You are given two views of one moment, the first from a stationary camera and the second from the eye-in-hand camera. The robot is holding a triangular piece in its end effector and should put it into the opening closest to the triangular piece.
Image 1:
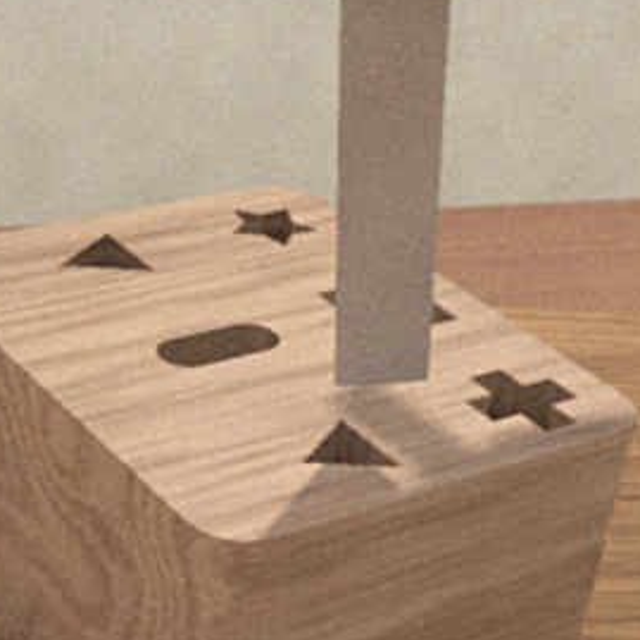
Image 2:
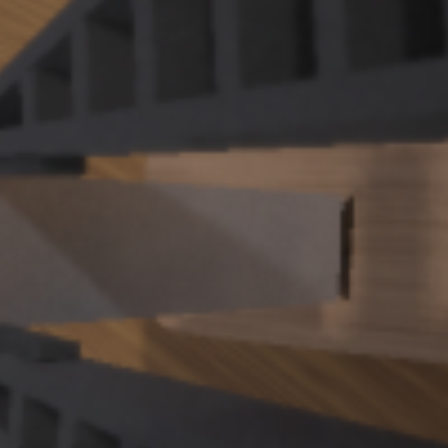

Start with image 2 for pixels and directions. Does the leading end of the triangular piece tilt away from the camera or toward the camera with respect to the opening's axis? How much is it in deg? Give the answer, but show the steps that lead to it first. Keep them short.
If it were straight, the triangular piece would be seen about 18° from end-on
It's seen about 28° from end-on
Its rear end leans 28 - 18 = 10° away from the camera, so its leading end points toward the camera
=> toward, 10°
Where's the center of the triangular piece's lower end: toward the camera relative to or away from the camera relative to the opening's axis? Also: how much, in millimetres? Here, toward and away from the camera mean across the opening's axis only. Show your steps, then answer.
Image 2: leading end at [319, 246], opening at [325, 247]
Image 1: leading end at [377, 371], opening at [348, 448]
Let g be the gap along the axis, d the offset away from image 2's camera, and s the offset downward in image 2
s ≈ 0.0 mm
In image 2 it looks 0.9 mm out along the axis: 0.3 g + 0.95 d = 0.9
In image 1 it looks 12.4 mm out along the axis: 0.86 g - 0.31 d - 0.4 s = 12.4
Solving: g = 13.3 mm, d = -3.2 mm
=> toward, 3.2 mm
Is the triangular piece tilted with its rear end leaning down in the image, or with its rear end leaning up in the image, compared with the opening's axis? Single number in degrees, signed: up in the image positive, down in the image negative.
-4
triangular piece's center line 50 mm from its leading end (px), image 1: [387, 79]
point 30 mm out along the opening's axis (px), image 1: [375, 277]
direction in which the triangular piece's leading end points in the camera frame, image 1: [0.01, 0.75, 0.66]
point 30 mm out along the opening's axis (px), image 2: [262, 238]
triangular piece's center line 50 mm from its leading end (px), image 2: [116, 248]
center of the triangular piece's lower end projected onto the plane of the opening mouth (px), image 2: [343, 250]
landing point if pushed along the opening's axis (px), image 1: [365, 444]
